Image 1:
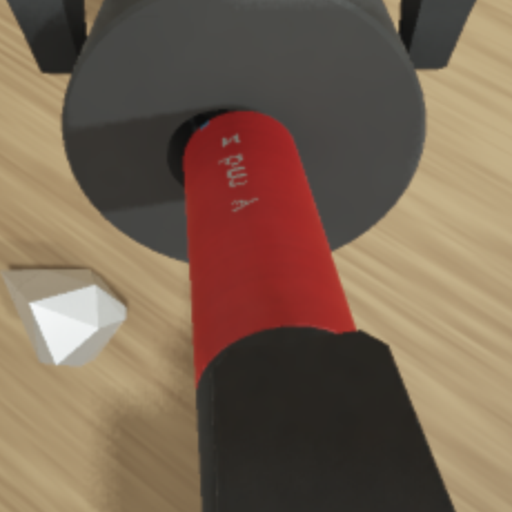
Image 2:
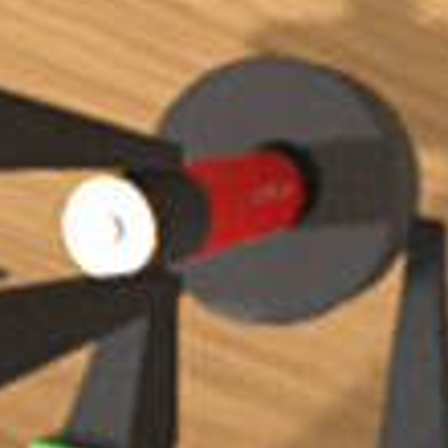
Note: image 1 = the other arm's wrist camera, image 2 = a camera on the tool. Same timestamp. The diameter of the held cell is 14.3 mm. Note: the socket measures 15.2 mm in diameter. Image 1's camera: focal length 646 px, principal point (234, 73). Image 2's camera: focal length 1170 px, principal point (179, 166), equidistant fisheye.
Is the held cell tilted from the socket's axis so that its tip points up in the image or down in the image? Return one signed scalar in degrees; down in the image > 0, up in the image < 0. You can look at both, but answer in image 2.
-3
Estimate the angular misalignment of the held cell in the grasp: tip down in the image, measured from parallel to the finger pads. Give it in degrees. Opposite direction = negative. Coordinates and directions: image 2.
-4
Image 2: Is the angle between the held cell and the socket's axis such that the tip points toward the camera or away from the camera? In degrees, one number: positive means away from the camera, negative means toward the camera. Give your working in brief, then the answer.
If it were straight, the held cell would be seen about 18° from end-on
It's seen about 25° from end-on
Its tail end leans 25 - 18 = 7° away from the camera, so its tip points toward the camera
So: -7
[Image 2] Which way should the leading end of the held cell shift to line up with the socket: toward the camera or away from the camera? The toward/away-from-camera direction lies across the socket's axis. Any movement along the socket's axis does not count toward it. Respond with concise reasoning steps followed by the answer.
Image 2: tip at (263, 191), socket at (279, 183)
Image 1: tip at (240, 158), socket at (224, 157)
Let g be the gap along the axis, d the offset away from image 2's camera, and s the offset downward in image 2
s ≈ 1.0 mm
In image 2 it looks 2.9 mm out along the axis: 0.3 g + 0.95 d - 0.01 s = 2.9
In image 1 it looks 0.1 mm out along the axis: 0.62 g - 0.2 d - 0.76 s = 0.1
Solving: g = 2.2 mm, d = 2.4 mm
So: toward
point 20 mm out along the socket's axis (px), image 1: (220, 277)
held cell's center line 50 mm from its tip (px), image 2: (107, 229)
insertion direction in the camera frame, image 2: [0.38, -0.02, 0.93]
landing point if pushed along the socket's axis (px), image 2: (267, 191)
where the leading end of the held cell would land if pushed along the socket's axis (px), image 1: (240, 148)
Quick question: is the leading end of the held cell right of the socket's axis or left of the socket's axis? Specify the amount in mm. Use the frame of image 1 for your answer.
right, 2.0 mm
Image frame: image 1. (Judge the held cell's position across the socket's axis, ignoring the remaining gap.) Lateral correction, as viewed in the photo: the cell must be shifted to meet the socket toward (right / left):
Left
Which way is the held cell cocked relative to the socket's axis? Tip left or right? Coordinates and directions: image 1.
left
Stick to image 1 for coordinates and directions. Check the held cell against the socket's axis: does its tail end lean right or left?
right
